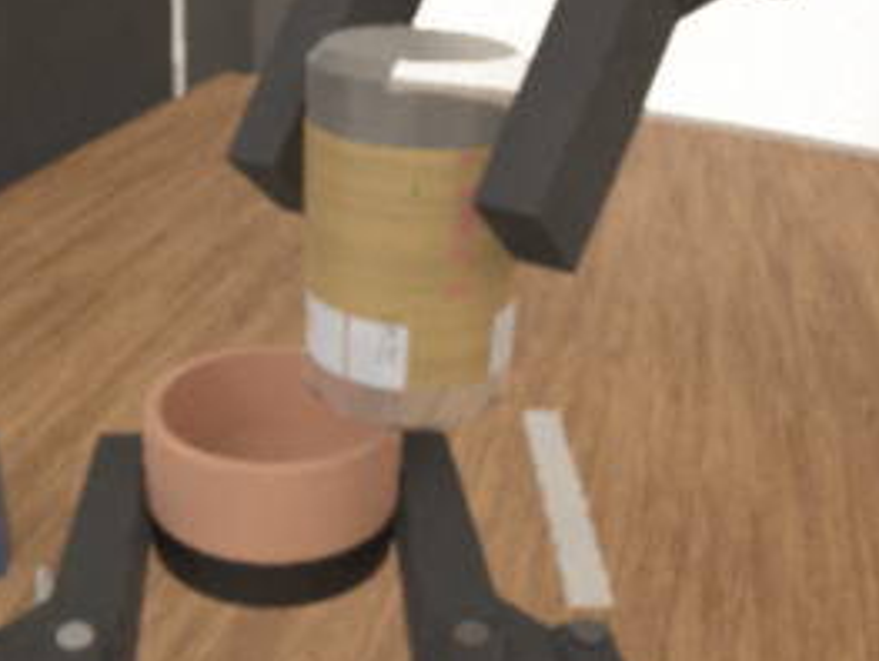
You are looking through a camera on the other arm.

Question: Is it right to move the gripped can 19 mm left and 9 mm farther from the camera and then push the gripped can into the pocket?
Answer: Yes. It's already straight, so go ahead.
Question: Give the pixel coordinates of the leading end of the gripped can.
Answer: (405, 386)
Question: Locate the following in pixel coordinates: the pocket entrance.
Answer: (272, 402)
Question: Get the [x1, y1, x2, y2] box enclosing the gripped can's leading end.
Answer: [320, 347, 491, 430]
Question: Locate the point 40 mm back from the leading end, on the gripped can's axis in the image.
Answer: (419, 103)
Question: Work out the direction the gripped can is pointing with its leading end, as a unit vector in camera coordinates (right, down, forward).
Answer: [0.00, 0.85, 0.52]
